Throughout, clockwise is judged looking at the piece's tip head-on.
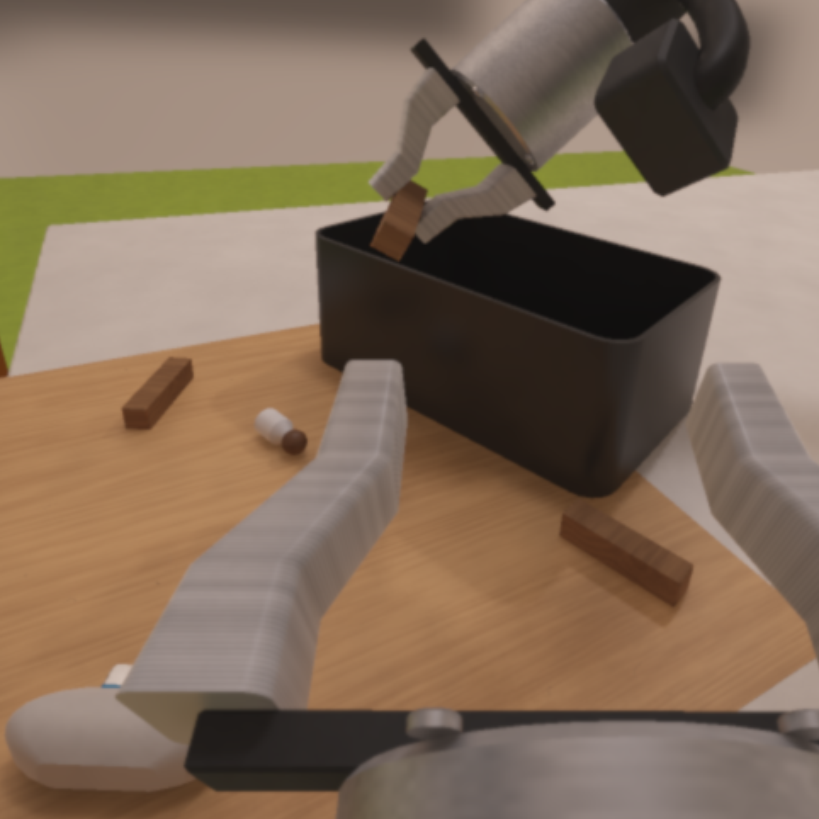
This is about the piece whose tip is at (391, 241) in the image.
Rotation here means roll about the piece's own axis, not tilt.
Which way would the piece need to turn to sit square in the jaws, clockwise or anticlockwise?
clockwise
